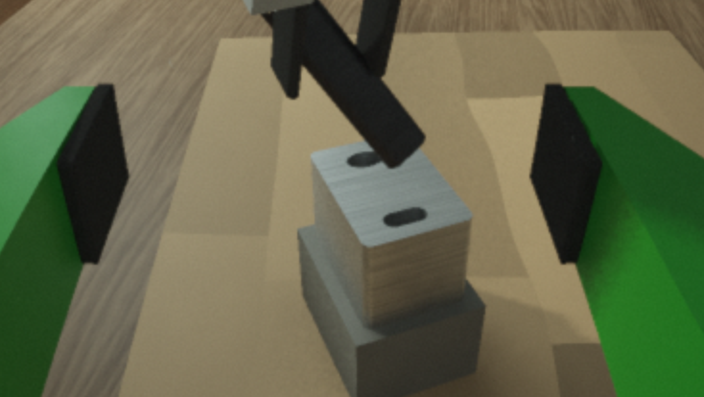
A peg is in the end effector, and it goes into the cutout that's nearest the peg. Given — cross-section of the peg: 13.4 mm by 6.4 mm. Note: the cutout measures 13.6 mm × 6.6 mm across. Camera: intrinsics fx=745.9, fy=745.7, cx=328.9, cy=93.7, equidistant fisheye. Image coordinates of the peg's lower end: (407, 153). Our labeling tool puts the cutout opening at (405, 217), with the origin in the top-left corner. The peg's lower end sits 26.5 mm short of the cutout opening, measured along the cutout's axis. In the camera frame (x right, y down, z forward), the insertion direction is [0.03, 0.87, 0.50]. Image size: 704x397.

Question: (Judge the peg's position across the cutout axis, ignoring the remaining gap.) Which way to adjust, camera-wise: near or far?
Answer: Far.
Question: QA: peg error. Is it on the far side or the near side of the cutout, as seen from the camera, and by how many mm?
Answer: Near side, 6 mm
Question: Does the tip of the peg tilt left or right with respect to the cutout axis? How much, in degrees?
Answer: 35° right
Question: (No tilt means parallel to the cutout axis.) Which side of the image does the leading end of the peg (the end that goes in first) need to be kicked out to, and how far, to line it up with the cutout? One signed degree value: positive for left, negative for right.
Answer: 35°
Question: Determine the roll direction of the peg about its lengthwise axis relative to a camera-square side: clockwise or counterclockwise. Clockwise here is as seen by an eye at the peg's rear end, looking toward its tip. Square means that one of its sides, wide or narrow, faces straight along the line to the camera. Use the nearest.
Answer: Counterclockwise
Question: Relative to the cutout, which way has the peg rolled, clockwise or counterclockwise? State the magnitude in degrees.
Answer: 5° counterclockwise
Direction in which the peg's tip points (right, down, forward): [0.59, 0.72, 0.37]
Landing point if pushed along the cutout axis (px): (405, 229)
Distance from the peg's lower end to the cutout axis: 0.006 m
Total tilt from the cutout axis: 35°
